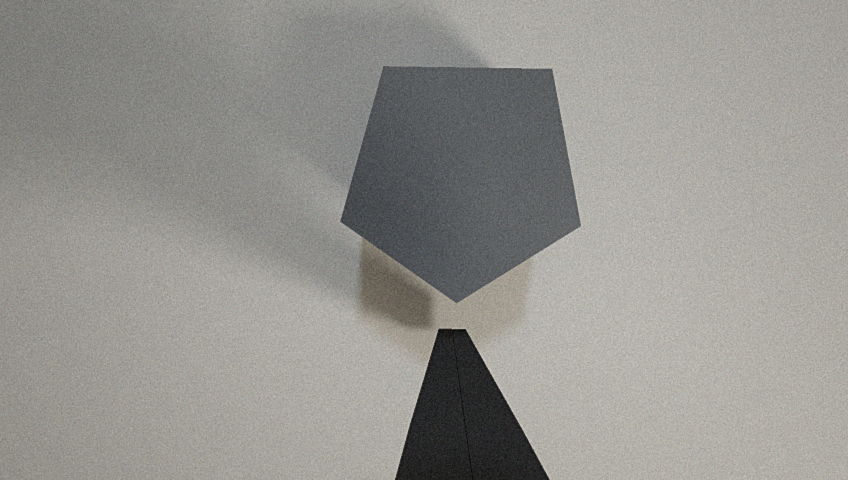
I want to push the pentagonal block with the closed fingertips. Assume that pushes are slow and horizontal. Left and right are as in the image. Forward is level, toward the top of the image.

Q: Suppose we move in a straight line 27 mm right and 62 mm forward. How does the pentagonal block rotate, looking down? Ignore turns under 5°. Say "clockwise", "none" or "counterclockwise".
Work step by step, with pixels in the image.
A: The push goes from (451, 344) to (535, 186).
In the image, it goes mostly up.
The center of mass is at (456, 178).
The push's line passes right of the center of mass.
Pushing up, right of the center of mass, turns it counterclockwise.
Answer: counterclockwise

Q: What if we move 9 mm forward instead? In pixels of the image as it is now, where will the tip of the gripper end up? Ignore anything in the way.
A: (451, 323)

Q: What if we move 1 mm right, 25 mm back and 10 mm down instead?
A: (450, 379)

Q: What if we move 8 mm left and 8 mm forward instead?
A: (430, 326)
